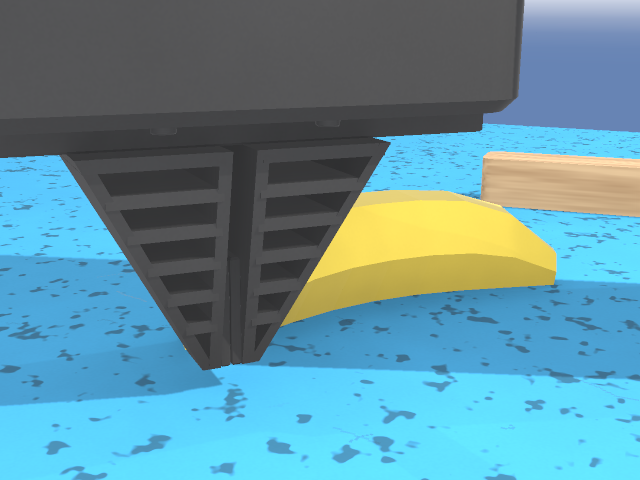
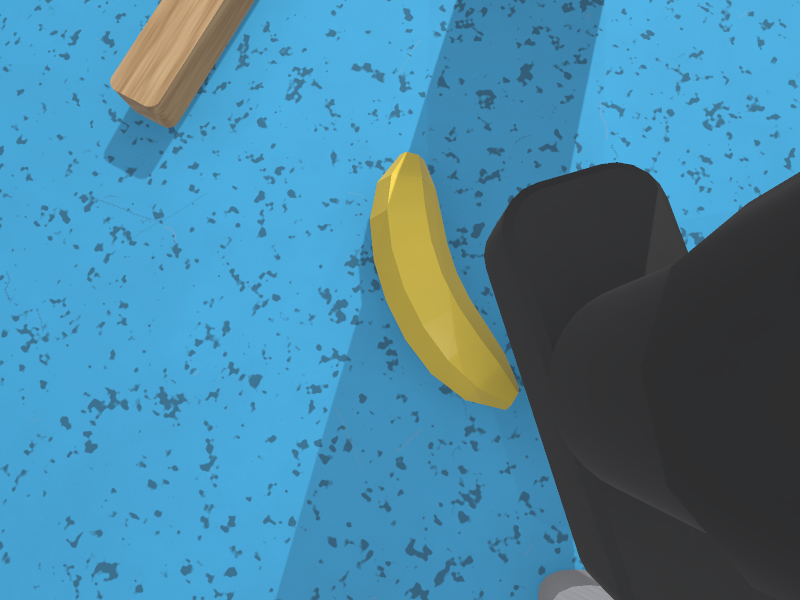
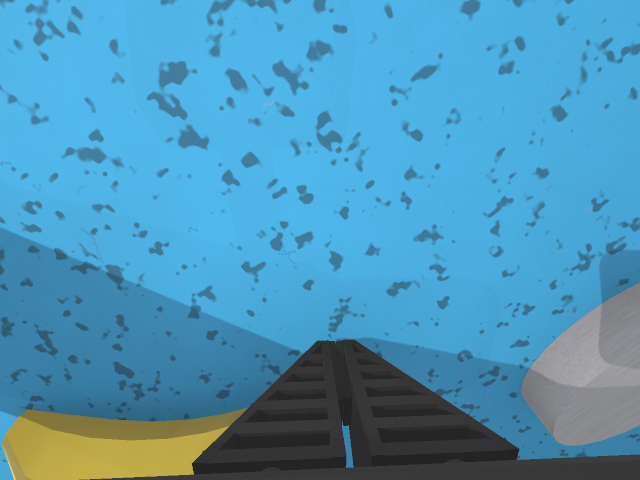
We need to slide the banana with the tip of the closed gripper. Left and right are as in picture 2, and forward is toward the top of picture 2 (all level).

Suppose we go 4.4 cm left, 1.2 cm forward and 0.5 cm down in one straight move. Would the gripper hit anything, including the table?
Yes.
